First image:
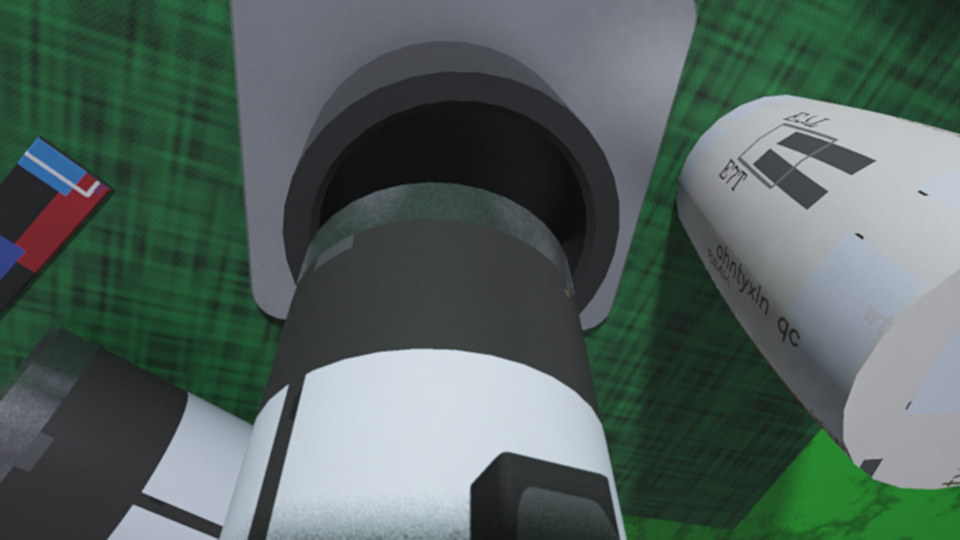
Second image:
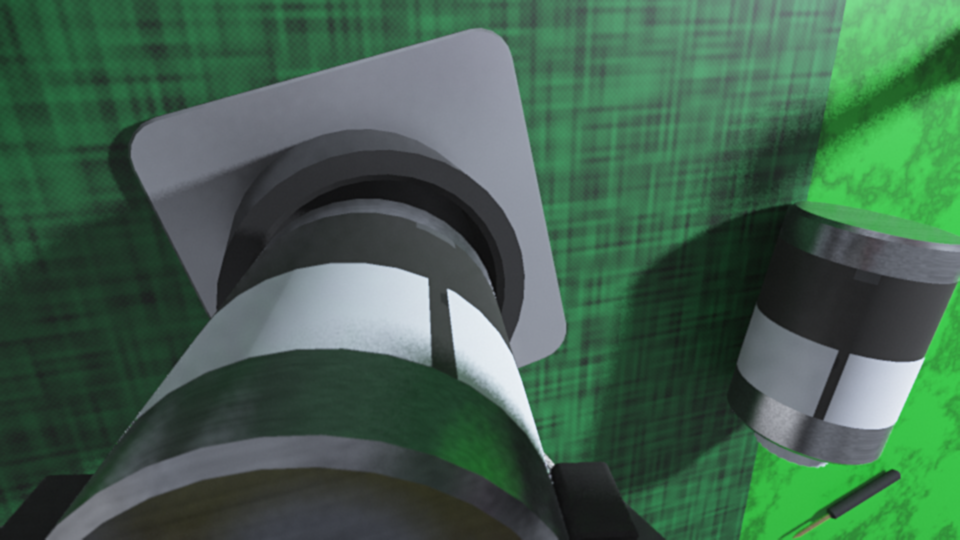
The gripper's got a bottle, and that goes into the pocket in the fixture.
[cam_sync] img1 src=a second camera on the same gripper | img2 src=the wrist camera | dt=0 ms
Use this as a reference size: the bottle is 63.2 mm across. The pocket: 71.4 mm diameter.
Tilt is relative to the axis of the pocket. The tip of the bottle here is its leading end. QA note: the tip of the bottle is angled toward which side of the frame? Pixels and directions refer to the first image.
Right

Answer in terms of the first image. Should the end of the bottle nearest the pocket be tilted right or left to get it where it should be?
left

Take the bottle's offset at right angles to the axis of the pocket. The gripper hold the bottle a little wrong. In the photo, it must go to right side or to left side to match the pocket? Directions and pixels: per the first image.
Right side

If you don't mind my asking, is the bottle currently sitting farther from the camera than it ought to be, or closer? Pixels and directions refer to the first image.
farther

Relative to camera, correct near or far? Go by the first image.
Near

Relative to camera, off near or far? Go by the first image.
Far

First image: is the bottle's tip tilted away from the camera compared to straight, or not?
no

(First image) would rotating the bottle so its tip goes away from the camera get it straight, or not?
yes

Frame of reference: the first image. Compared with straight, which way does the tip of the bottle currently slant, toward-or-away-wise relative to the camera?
Toward the camera
